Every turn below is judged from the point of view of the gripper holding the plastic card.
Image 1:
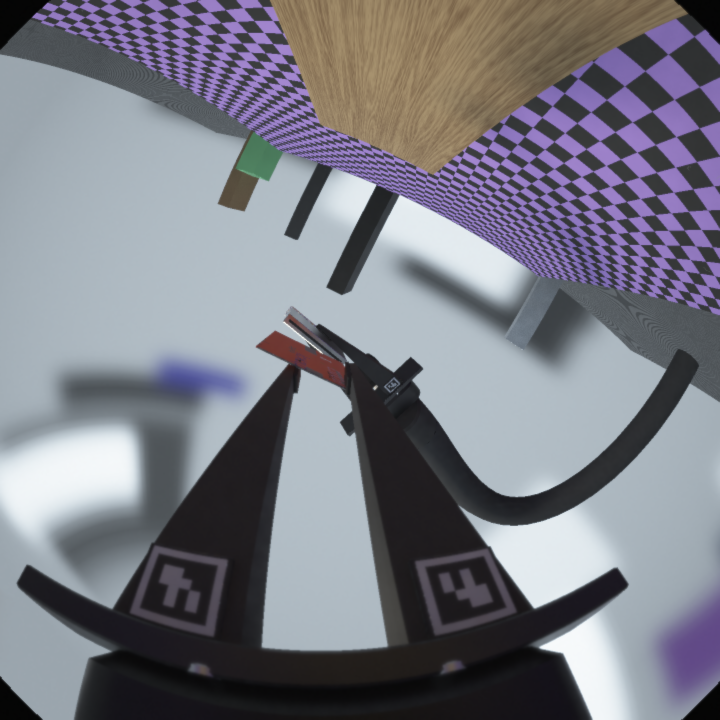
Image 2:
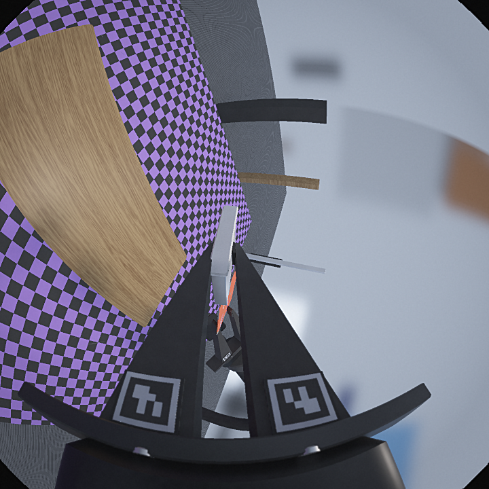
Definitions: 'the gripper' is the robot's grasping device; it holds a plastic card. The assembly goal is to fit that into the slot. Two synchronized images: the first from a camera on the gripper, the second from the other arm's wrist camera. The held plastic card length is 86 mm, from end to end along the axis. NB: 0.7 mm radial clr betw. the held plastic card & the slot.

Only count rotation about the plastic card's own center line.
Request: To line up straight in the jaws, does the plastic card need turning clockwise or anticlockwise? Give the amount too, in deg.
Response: Anticlockwise, 24°
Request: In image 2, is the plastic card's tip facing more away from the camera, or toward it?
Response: Toward
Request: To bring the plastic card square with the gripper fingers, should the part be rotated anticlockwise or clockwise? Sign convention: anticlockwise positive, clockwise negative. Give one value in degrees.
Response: 24
